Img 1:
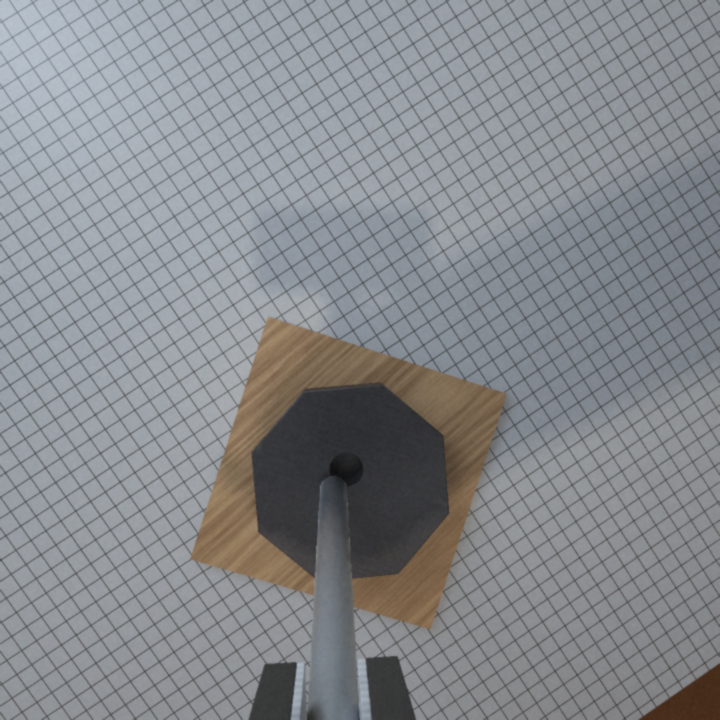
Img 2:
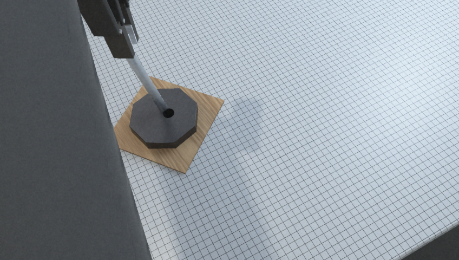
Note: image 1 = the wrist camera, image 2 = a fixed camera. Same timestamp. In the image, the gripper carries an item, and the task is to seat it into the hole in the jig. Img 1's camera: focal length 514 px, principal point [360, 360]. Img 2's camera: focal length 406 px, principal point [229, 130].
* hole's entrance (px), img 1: [346, 469]
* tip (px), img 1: [333, 488]
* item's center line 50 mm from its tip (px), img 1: [333, 549]
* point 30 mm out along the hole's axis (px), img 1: [348, 486]
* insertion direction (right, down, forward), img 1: [-0.05, -0.03, 1.00]
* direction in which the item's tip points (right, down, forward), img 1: [-0.05, -0.21, 0.98]
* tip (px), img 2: [163, 108]
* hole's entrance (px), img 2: [168, 113]
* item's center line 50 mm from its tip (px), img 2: [148, 85]
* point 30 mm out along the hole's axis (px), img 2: [164, 100]
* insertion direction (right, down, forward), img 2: [0.06, 0.53, 0.85]
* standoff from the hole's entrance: 3.1 mm
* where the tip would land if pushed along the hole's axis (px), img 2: [163, 109]
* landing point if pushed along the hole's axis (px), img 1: [333, 486]
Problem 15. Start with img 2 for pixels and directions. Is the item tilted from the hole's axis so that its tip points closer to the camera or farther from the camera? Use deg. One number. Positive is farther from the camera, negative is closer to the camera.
-5
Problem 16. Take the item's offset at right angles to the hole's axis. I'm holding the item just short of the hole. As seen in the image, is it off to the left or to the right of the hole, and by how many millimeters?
To the left, 4.7 mm
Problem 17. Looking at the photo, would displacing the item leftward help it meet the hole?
No
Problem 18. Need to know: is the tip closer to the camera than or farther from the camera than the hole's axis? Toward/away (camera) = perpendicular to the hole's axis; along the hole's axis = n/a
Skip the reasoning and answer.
farther
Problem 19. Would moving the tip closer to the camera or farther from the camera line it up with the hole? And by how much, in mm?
closer, 8.9 mm
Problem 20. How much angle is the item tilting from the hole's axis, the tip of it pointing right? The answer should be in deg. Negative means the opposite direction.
+9
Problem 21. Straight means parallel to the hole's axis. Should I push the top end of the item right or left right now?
Right
